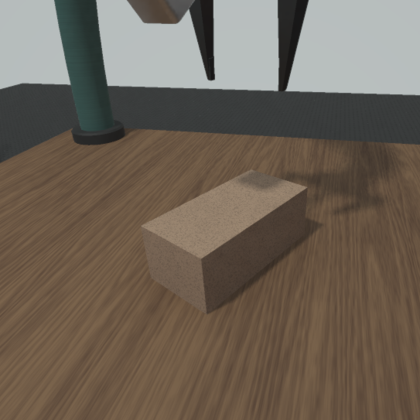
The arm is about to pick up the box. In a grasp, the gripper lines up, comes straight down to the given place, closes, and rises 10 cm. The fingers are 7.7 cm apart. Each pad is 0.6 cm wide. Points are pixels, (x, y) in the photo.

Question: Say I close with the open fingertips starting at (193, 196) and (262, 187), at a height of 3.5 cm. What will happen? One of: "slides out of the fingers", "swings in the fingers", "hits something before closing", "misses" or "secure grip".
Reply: slides out of the fingers
